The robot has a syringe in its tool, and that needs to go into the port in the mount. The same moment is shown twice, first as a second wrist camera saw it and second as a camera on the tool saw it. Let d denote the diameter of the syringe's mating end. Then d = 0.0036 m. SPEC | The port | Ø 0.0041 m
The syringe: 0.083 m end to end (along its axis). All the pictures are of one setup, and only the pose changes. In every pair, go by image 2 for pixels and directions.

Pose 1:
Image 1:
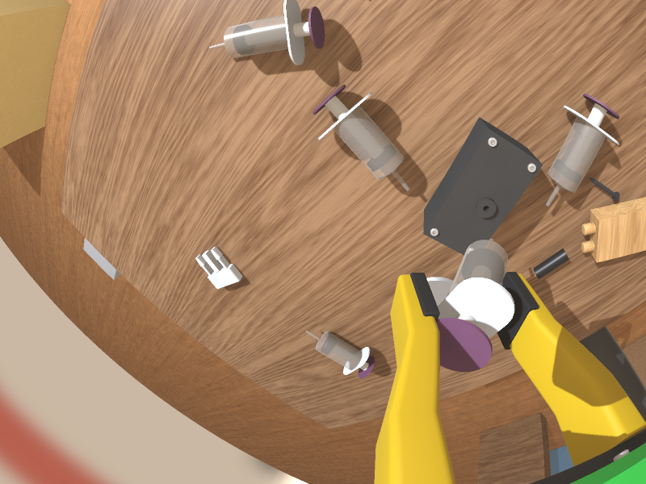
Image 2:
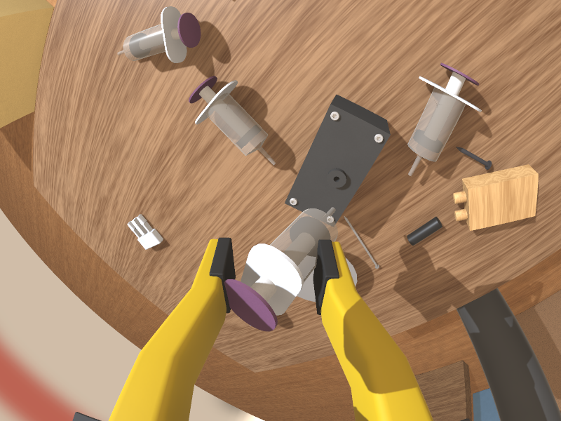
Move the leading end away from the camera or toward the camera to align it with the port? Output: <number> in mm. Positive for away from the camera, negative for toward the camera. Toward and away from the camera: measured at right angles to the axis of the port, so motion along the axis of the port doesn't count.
-8
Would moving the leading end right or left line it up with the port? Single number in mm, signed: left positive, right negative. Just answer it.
+2
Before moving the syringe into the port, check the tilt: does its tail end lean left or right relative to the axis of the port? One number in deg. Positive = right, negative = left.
-17
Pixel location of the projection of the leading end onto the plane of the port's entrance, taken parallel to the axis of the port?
(337, 189)
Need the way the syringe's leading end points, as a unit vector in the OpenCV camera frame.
[0.55, -0.50, 0.67]

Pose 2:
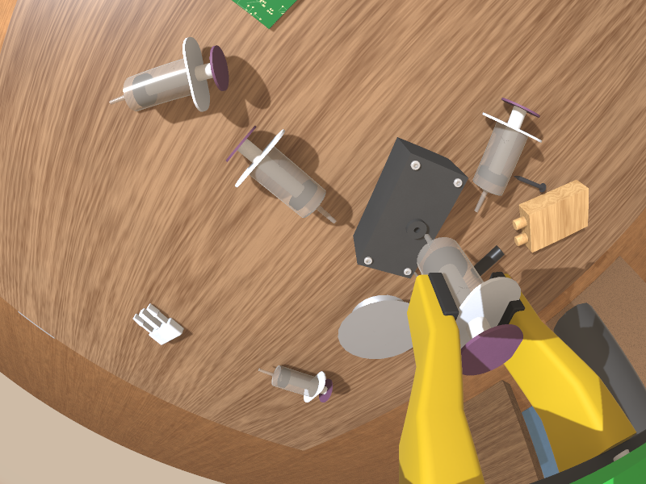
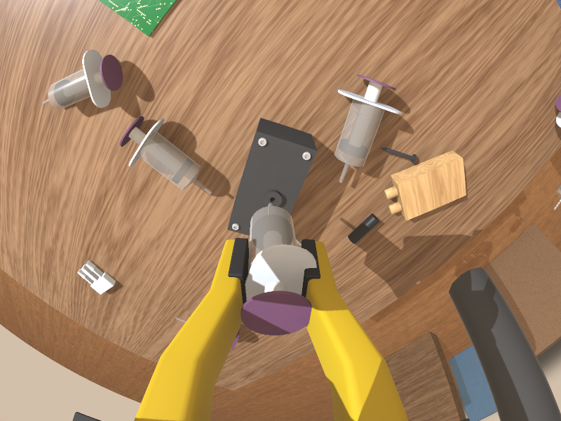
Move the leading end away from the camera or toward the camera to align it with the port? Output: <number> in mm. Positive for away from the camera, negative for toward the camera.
+8
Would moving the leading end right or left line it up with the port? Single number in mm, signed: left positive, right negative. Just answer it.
-1
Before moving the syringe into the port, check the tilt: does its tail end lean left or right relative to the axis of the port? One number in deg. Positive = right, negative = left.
+3
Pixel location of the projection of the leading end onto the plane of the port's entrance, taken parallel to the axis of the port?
(271, 189)
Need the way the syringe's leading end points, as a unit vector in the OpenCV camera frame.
[-0.06, -0.55, 0.84]
